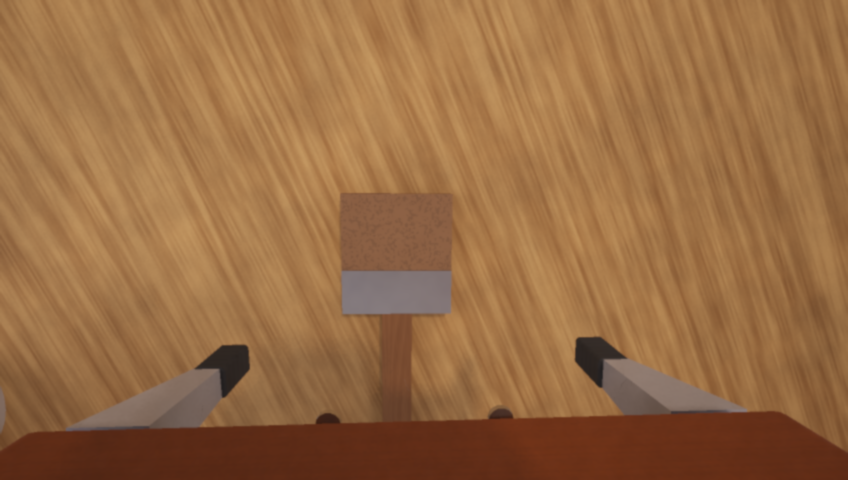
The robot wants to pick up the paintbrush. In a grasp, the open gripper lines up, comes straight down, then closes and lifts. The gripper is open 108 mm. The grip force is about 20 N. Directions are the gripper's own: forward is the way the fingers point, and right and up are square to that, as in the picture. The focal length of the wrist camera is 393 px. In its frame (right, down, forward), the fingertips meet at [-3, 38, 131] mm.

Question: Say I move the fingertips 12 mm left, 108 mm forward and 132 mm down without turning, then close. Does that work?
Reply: Yes.

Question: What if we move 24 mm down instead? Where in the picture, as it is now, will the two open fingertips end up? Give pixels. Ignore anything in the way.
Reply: [254, 423] and [571, 415]

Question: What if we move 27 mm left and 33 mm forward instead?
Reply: [216, 323] and [478, 318]

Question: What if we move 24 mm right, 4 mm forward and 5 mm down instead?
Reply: [326, 364] and [635, 356]

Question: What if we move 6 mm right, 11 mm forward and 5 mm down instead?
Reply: [280, 357] and [576, 350]

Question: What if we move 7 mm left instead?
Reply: [229, 357] and [555, 350]

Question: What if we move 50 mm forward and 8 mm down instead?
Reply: [295, 325] and [528, 321]

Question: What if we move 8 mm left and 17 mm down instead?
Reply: [228, 405] and [548, 397]

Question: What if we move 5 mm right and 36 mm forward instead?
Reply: [296, 319] and [551, 314]
